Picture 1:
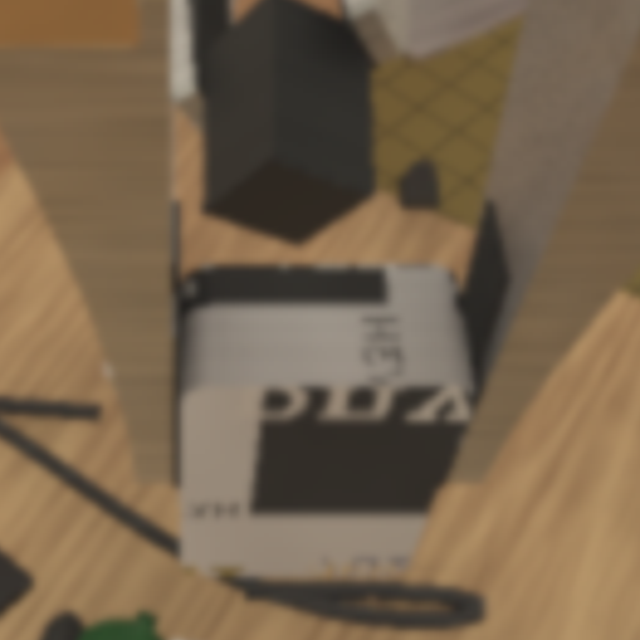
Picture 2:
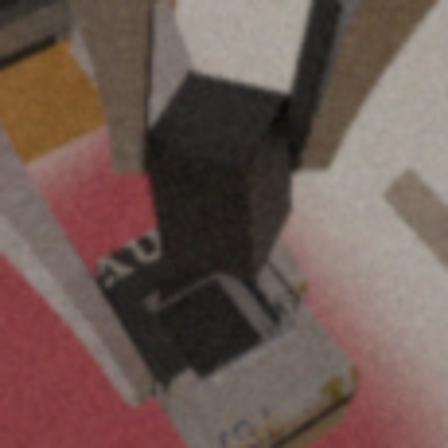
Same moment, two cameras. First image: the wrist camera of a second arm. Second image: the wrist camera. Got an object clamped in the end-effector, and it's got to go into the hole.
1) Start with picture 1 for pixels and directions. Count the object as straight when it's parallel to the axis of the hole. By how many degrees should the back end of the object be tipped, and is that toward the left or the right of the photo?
2°, toward the left.
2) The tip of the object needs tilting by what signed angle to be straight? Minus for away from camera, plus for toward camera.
+10°
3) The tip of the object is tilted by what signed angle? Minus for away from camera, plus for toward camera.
-10°
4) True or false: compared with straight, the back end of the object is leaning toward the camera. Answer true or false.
true
